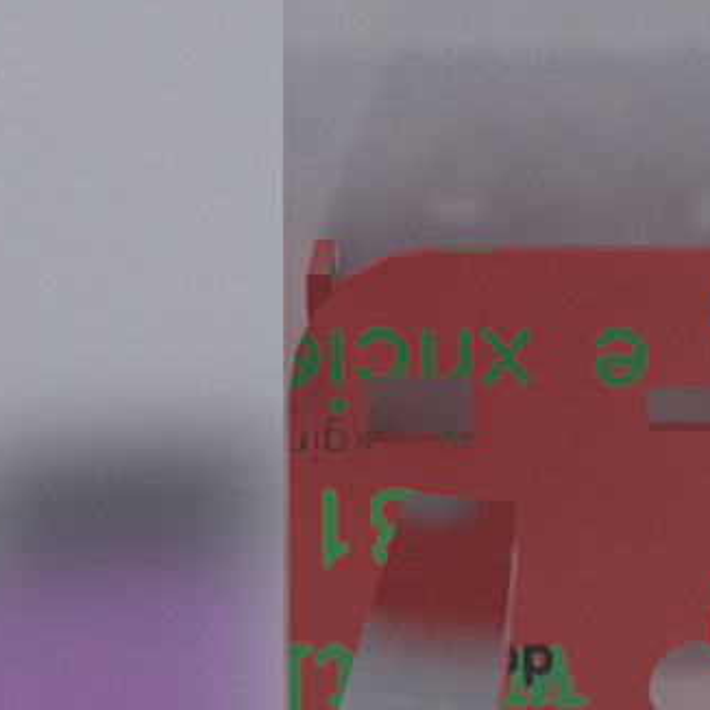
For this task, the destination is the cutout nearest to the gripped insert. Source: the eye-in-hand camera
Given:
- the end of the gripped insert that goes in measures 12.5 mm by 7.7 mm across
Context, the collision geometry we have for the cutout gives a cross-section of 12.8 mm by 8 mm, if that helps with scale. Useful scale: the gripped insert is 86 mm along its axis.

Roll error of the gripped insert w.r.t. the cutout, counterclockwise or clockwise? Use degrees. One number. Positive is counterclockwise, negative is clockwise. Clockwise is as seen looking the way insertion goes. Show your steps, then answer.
Across its tip, its midline runs from (404, 527) to (517, 536)
Matched to the cutout, that would run from (404, 529) to (517, 535)
So it's rolled about 2° clockwise
So: -2
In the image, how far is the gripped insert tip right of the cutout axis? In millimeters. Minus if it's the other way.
3.5
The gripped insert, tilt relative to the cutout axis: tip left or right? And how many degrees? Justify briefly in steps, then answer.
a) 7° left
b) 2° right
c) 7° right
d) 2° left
Tip at (460, 532)
30 mm back along its center line: (434, 668)
If it were straight, that would be at (476, 667)
The difference has a component of 41.7 px left
At about 11.07 px/mm, that's 41.7 / 11.07 = 3.8 mm
Its rear end leans asin(3.8 / 30) = 7° that way, so its tip points right
So: c
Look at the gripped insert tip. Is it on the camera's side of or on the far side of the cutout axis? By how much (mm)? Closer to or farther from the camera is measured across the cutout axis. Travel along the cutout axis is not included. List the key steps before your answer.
Tip at (460, 532), cutout at (419, 409)
Gap along the axis ≈ 13.8 mm
Pushed straight in, it lands at (455, 485)
Its miss has a component of 78.9 px away from the camera
Scale that way ≈ 8.34 px/mm
Offset = 78.9 / 8.34 = 9.5 mm
So: 9.5 mm to the far side
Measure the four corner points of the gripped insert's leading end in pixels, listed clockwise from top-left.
(405, 493), (518, 501), (516, 571), (403, 562)
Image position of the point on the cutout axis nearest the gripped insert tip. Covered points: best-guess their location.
(421, 449)
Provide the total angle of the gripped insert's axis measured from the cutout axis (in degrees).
7
